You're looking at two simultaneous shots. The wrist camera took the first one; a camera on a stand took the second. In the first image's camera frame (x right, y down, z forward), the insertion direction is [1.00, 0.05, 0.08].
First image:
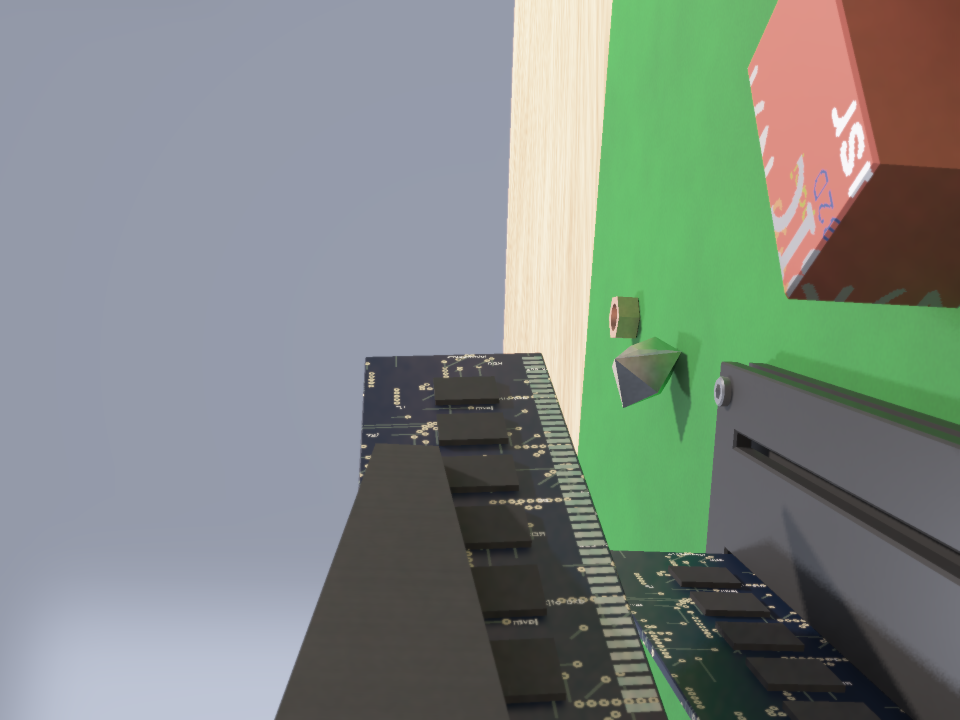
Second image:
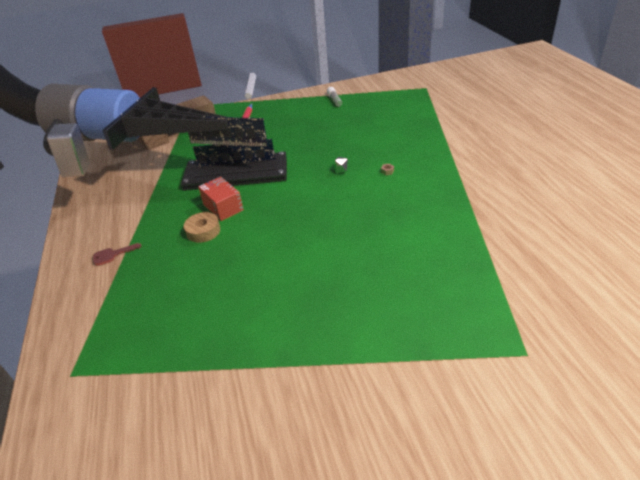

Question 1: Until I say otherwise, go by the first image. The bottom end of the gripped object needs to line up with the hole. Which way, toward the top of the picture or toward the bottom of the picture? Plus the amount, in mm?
0 mm

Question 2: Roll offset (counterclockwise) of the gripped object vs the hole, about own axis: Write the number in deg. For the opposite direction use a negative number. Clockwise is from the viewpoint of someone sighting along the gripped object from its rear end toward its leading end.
-17

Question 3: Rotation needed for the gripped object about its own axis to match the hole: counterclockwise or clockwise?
Counterclockwise

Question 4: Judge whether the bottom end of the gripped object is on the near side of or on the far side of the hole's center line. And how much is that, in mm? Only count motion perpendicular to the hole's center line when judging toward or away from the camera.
0 mm

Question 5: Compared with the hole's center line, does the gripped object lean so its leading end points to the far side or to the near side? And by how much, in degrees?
1° to the near side

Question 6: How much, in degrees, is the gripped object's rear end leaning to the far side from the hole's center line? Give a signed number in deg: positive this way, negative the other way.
1

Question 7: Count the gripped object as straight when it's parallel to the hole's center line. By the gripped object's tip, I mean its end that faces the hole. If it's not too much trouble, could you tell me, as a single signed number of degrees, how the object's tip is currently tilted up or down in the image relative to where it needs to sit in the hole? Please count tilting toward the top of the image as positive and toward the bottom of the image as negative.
+4°

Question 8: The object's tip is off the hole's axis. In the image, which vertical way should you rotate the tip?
Down

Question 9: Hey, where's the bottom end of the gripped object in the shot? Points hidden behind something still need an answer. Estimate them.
[586, 487]

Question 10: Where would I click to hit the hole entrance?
[840, 500]

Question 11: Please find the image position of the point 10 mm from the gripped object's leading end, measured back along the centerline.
[517, 489]

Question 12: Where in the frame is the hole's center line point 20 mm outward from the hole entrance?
[706, 495]

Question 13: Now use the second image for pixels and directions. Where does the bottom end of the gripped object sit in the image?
[228, 144]

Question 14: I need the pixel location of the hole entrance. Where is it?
[234, 172]

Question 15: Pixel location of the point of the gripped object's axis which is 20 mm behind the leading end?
[225, 128]

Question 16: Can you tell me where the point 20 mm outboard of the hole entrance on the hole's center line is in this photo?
[231, 158]

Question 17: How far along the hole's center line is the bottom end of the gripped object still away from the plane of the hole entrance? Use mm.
38 mm

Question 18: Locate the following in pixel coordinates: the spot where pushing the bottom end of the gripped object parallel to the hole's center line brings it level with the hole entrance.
[235, 172]

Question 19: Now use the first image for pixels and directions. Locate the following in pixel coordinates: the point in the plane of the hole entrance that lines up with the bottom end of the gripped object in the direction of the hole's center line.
[839, 496]

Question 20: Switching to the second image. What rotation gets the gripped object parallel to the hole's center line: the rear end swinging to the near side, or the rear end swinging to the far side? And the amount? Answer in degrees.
4° to the near side

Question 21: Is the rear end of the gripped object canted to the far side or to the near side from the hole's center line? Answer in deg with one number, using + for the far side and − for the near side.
4
